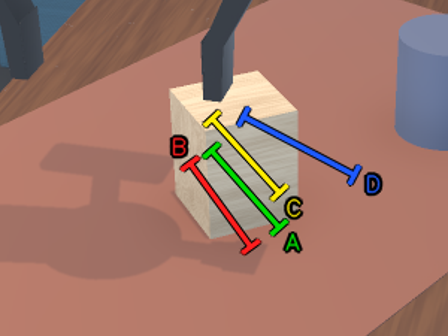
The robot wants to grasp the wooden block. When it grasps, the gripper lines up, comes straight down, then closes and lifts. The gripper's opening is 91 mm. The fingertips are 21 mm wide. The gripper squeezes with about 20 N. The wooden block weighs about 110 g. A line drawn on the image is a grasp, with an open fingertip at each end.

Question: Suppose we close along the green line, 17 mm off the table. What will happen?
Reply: It's held firmly, and lifts cleanly.
